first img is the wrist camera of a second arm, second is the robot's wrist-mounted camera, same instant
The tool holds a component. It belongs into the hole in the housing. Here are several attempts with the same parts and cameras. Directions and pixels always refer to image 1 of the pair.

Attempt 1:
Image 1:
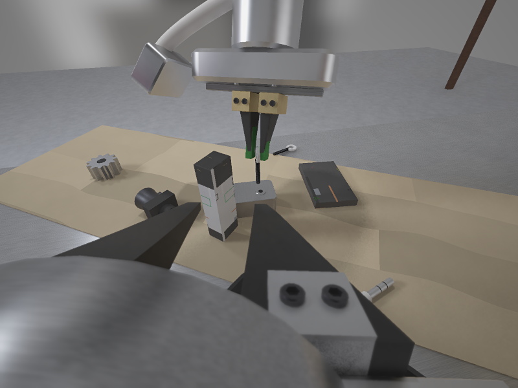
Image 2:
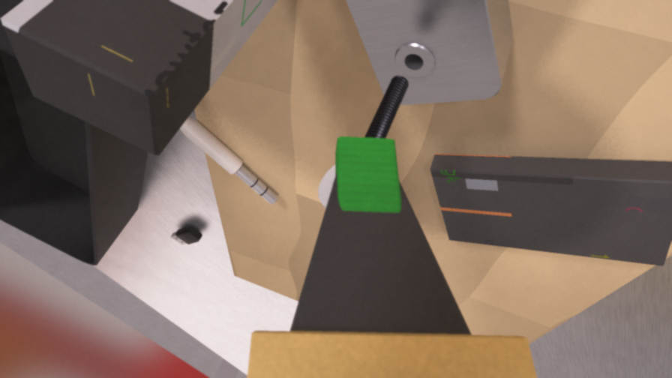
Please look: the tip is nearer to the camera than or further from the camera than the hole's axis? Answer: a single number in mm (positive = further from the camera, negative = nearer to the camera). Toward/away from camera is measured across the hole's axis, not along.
-0.2
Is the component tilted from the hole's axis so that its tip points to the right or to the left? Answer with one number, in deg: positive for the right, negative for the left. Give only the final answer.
0
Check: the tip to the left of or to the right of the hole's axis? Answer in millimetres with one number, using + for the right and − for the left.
-2.7
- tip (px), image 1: (258, 182)
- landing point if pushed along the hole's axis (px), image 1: (258, 191)

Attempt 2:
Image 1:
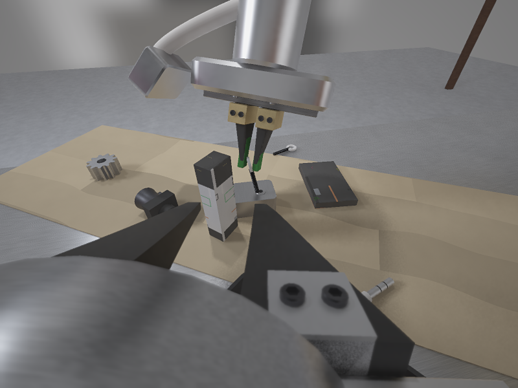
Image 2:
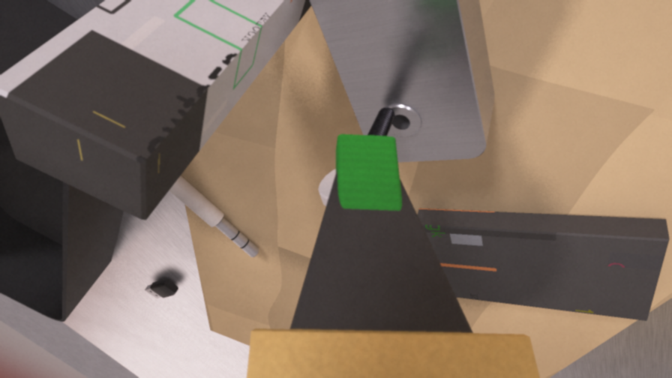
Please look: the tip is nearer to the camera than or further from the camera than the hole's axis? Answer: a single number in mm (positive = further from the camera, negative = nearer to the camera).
-3.3
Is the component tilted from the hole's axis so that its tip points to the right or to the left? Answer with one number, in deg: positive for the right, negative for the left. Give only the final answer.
12
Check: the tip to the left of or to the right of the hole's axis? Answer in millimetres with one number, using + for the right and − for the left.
-3.7
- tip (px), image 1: (257, 192)
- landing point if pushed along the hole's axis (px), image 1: (257, 193)

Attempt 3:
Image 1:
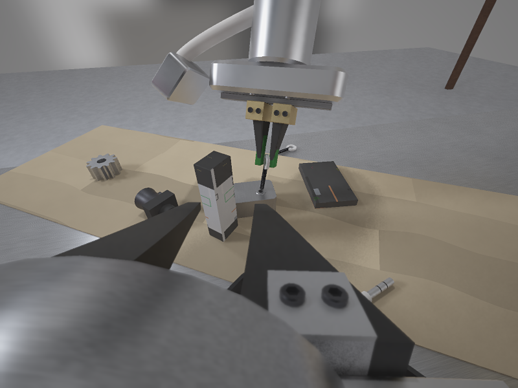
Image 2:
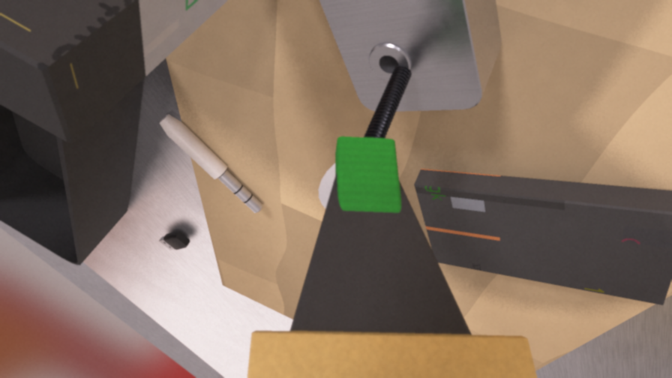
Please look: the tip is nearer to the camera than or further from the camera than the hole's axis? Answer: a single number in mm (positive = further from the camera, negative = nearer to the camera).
4.0
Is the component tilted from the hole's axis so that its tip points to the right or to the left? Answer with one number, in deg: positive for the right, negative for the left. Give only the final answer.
-8
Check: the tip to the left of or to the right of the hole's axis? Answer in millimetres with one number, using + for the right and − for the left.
1.3
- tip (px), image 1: (261, 188)
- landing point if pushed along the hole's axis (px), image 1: (261, 188)

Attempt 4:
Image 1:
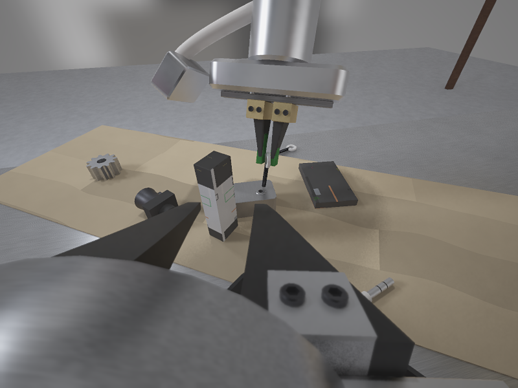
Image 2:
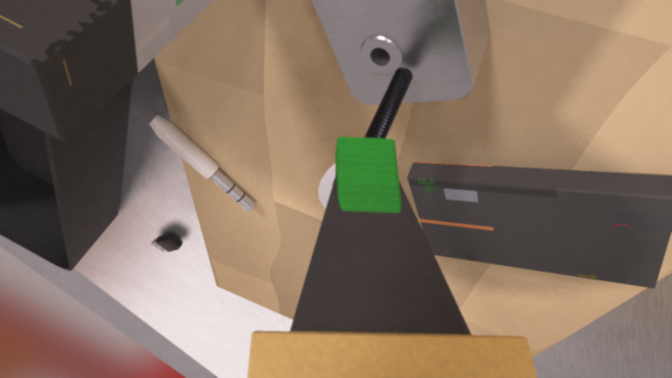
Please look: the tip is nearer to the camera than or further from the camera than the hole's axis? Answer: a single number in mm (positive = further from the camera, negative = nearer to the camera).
6.8
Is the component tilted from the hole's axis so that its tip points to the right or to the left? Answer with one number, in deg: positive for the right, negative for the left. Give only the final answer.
-7
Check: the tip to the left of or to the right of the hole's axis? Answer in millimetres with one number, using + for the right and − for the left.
3.5
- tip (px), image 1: (263, 186)
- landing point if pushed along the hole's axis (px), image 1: (263, 187)

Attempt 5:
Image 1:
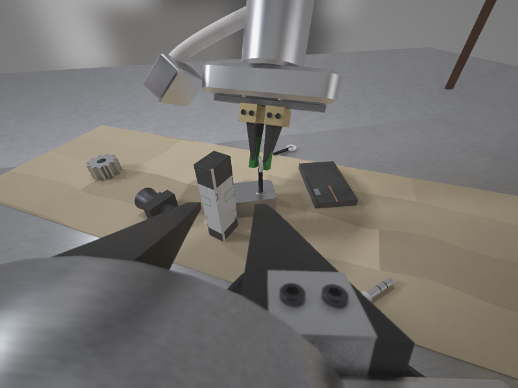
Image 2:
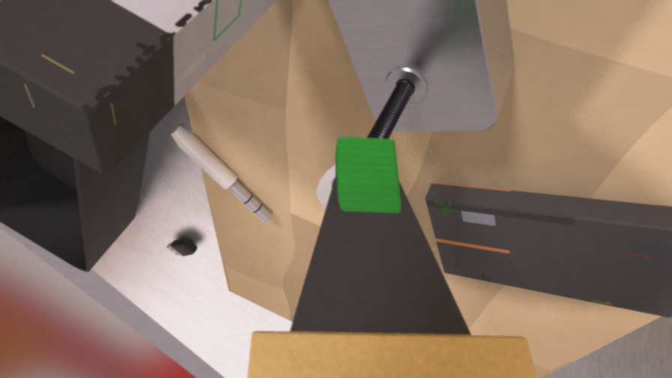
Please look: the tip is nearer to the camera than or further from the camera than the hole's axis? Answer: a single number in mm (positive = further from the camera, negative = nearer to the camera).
0.0
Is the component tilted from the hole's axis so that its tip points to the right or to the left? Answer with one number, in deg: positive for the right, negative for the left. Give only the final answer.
0
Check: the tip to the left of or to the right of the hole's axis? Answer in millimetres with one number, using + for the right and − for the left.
0.0
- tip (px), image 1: (260, 191)
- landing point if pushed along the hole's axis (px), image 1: (260, 191)

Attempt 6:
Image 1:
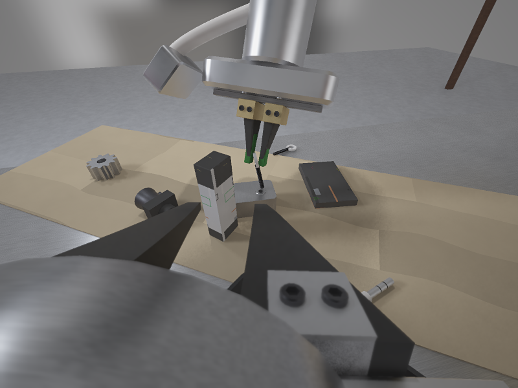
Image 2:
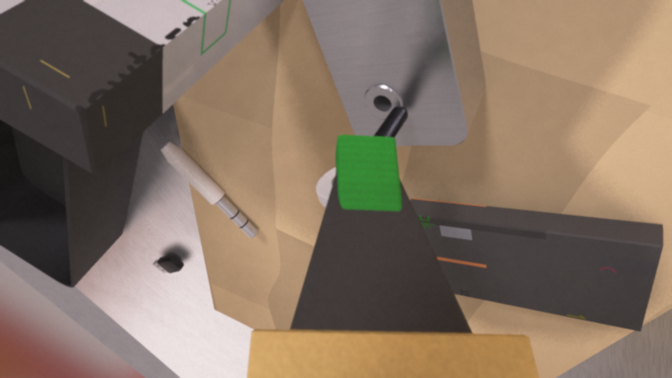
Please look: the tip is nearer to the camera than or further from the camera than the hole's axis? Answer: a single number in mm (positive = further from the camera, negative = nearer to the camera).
5.4
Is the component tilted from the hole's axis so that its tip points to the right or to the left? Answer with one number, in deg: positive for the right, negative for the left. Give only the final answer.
11
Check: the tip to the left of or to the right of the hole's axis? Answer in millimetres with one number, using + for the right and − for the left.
1.9
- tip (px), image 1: (262, 187)
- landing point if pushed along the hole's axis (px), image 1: (262, 188)
